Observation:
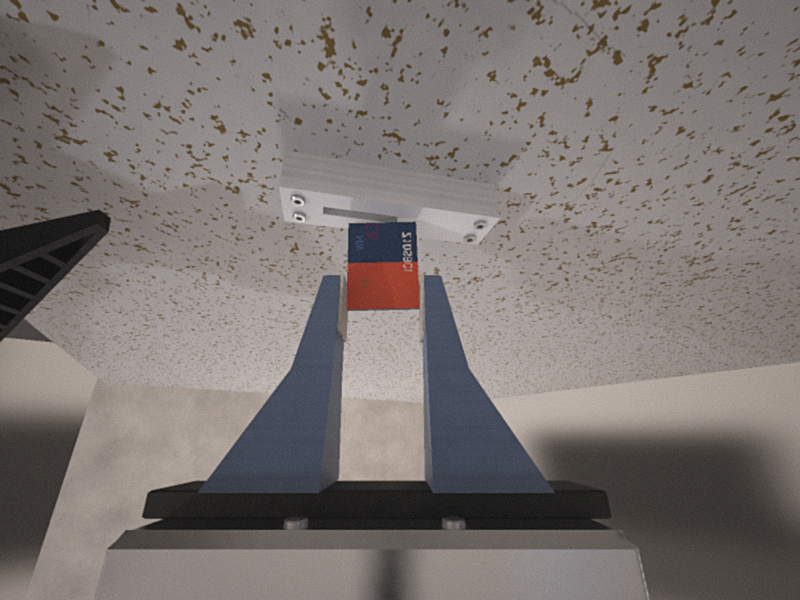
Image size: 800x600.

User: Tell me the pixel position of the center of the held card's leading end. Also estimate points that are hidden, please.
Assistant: [382, 223]

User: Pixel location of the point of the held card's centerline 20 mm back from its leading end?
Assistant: [383, 275]

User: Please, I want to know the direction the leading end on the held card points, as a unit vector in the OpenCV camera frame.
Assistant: [-0.02, -0.95, 0.30]

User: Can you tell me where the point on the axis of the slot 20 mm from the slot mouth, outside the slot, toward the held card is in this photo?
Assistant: [358, 266]

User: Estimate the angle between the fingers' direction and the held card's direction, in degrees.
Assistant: 5

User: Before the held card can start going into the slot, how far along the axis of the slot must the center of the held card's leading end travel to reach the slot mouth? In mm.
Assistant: 1.5 mm

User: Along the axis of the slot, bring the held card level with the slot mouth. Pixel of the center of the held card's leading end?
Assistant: [382, 220]

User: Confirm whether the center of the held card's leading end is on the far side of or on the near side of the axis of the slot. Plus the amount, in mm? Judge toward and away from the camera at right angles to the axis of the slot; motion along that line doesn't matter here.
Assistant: 2.1 mm to the far side

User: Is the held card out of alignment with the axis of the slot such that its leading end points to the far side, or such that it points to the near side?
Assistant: near side

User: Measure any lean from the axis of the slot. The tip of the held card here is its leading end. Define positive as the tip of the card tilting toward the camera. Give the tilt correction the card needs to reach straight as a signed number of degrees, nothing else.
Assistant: -4

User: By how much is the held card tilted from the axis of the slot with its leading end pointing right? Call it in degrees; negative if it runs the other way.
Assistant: -2

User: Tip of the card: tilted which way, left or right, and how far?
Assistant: 2° to the left

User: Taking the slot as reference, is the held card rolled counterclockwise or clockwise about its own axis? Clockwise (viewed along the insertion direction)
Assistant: counterclockwise

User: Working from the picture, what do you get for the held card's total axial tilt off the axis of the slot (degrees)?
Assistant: 5
